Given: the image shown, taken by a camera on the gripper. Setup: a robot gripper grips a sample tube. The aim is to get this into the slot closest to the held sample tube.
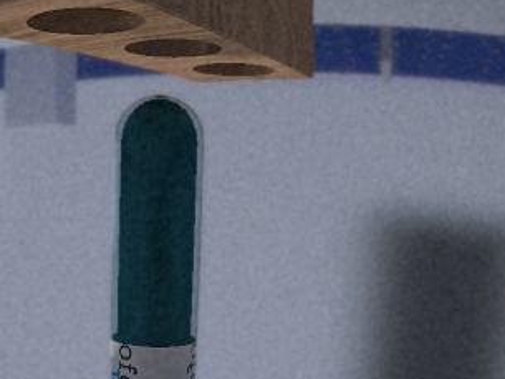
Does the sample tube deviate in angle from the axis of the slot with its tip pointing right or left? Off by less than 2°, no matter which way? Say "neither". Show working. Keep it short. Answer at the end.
Tip at (160, 96)
50 mm back along its center line: (154, 310)
If it were straight, that would be at (159, 309)
The difference has a component of 4.7 px left
At about 4.26 px/mm, that's 4.7 / 4.26 = 1.1 mm
Its back end leans asin(1.1 / 50) = 1° that way, so its tip points right
=> neither

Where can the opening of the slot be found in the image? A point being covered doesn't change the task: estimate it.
(173, 48)

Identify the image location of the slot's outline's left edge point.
(124, 48)

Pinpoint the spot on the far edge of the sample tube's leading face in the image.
(160, 97)

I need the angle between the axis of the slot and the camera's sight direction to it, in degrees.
78

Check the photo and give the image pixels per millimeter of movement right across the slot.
4.5

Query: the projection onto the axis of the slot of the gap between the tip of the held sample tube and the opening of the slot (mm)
10.7

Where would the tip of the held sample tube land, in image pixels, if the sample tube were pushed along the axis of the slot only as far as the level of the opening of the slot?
(160, 51)
